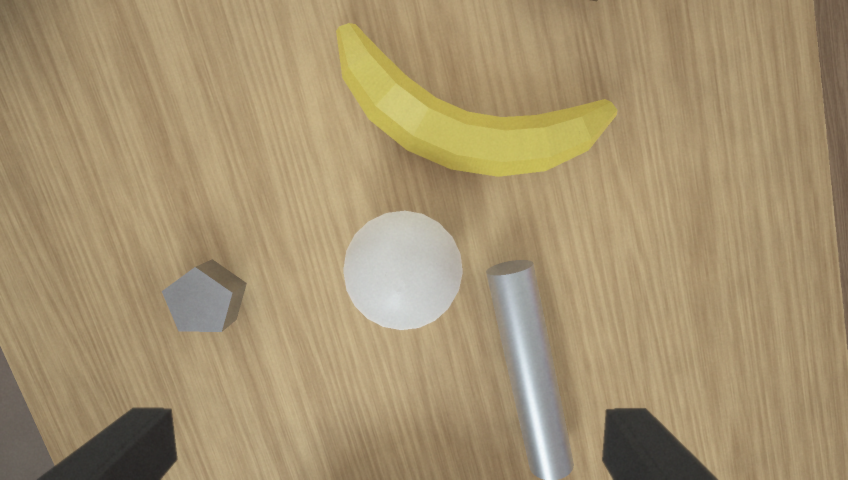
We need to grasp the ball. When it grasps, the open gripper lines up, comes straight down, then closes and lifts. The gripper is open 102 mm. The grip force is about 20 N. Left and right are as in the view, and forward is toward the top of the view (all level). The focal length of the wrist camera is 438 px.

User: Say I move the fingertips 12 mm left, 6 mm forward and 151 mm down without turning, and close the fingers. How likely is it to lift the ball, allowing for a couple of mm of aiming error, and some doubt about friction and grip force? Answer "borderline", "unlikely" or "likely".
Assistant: likely

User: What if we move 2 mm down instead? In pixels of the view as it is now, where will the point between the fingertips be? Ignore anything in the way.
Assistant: (388, 429)

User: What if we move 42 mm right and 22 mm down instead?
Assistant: (542, 387)

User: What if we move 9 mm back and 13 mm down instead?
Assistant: (393, 433)

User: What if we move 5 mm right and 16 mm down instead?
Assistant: (410, 398)

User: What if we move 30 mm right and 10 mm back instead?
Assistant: (510, 473)
